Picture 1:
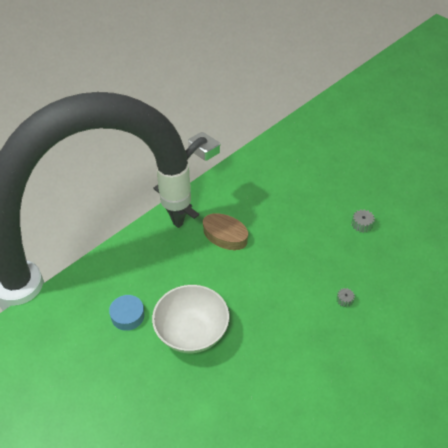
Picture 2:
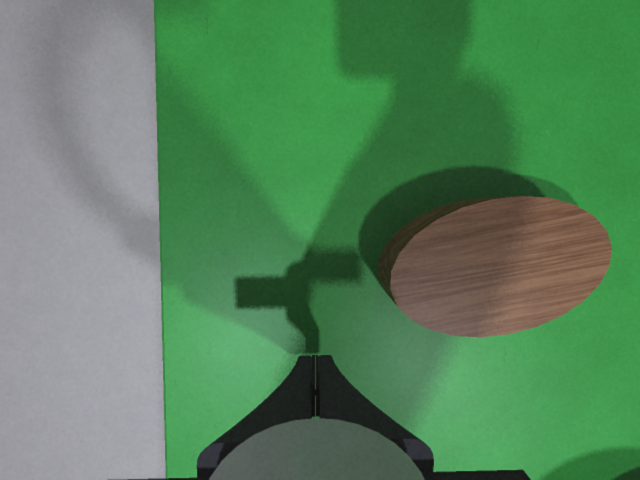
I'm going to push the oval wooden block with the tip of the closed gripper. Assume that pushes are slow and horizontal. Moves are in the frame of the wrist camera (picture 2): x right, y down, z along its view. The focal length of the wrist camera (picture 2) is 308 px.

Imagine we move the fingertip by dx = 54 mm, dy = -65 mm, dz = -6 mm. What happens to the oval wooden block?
It slides, and turns clockwise by about 30° (seen from above).

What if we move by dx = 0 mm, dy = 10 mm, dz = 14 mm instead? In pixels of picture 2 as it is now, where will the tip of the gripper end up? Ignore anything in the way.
(315, 377)
